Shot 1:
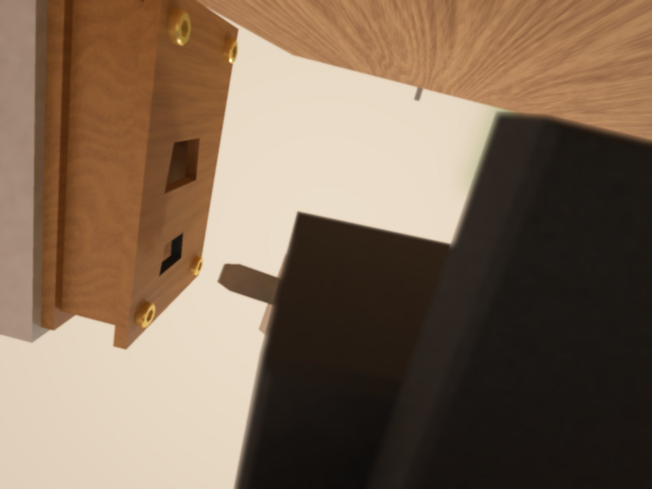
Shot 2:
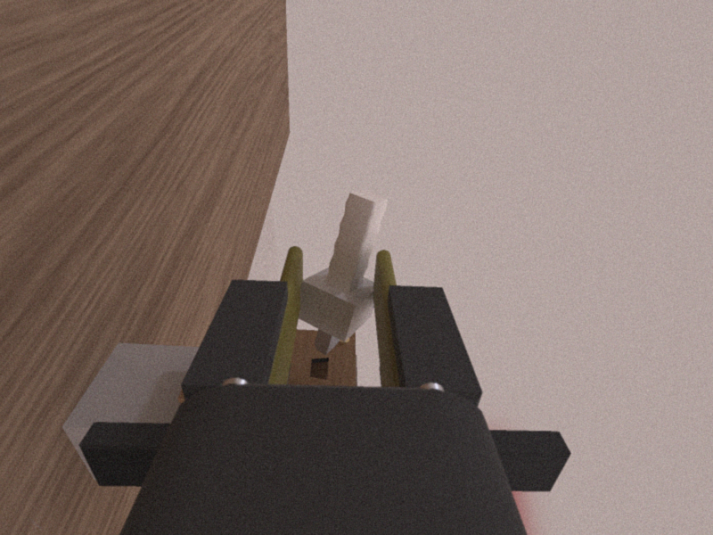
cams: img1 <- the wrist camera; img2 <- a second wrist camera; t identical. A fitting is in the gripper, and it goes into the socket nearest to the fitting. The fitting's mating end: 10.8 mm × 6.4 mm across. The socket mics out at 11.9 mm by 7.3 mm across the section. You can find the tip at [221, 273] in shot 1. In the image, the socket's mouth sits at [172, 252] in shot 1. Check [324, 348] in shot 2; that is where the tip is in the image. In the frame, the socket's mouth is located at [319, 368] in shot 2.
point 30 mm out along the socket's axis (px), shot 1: [297, 286]
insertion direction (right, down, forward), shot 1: [-0.97, -0.26, -0.01]
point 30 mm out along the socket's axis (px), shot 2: [322, 314]
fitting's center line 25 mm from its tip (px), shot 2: [340, 294]
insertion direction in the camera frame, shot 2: [-0.09, 0.82, 0.57]
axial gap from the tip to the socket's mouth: 1.20 cm
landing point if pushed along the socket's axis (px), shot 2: [323, 368]
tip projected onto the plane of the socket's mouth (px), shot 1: [171, 259]

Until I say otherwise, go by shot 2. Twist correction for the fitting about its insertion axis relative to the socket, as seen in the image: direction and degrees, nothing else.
counterclockwise 28°

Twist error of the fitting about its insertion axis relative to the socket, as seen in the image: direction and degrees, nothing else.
clockwise 28°

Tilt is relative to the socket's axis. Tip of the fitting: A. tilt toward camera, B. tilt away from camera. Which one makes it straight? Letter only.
B

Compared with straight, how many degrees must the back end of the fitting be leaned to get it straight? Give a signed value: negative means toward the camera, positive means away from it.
-12°

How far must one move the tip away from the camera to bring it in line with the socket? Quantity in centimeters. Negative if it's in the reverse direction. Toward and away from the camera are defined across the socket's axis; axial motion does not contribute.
0.01

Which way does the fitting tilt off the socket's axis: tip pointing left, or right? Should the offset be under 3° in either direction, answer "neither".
left

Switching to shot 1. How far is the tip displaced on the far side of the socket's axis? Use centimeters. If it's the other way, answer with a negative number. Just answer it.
0.07
